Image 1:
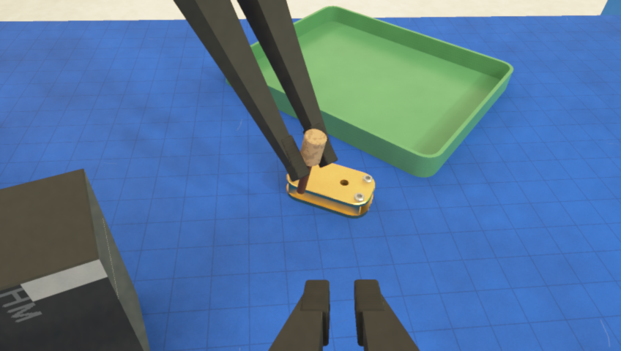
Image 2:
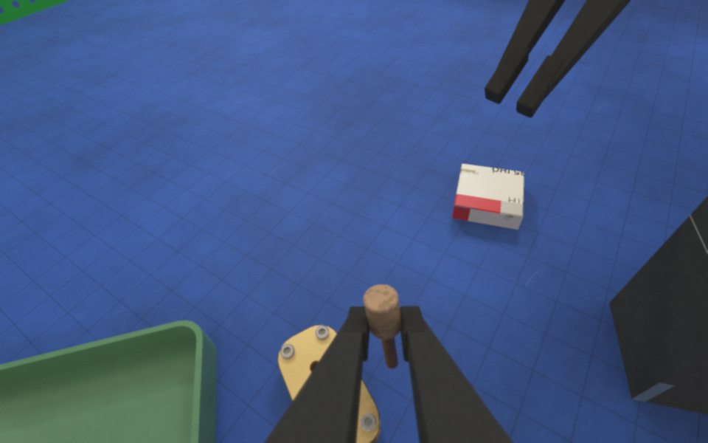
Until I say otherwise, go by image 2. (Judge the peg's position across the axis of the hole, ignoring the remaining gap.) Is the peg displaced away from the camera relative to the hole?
No
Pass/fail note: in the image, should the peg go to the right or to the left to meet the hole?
To the left
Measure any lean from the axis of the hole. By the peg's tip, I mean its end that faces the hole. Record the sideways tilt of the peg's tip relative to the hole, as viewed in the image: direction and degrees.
Right, 2.7°
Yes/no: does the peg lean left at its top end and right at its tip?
yes
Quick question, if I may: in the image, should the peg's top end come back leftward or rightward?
It should come back 2.7° rightward.
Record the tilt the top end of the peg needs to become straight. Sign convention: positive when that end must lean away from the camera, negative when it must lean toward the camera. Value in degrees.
-9.1°
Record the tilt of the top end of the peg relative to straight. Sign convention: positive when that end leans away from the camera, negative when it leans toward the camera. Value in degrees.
9.1°
